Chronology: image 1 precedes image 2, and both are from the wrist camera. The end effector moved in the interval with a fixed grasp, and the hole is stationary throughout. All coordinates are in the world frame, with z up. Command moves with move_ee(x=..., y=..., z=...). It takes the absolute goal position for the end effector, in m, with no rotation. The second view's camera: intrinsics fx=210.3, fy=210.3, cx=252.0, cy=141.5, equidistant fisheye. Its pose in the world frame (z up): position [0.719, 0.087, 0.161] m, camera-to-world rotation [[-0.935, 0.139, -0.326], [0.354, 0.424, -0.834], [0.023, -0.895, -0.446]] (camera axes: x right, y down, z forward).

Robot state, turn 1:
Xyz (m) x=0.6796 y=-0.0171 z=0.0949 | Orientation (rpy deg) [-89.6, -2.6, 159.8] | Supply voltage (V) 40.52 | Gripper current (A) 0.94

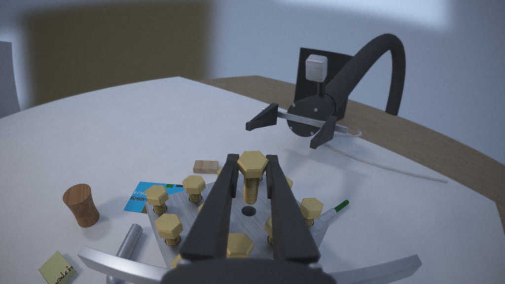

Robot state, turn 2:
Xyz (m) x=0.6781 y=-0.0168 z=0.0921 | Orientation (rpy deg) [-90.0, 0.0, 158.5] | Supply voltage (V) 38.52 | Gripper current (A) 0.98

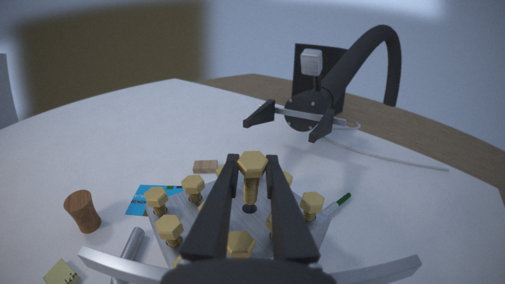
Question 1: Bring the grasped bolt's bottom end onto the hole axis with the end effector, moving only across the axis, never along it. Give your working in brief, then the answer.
Now at x=0.6781 y=-0.0168 z=0.0921
Move by x=0.0004 y=0.0003 z=0.0000
x: 0.6781 + 0.0004 = 0.6785
y: -0.0168 + 0.0003 = -0.0165
z: 0.0921 + 0.0000 = 0.0921
So: move_ee(x=0.6785, y=-0.0165, z=0.0921)
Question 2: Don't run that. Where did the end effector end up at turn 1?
x=0.6796 y=-0.0171 z=0.0949
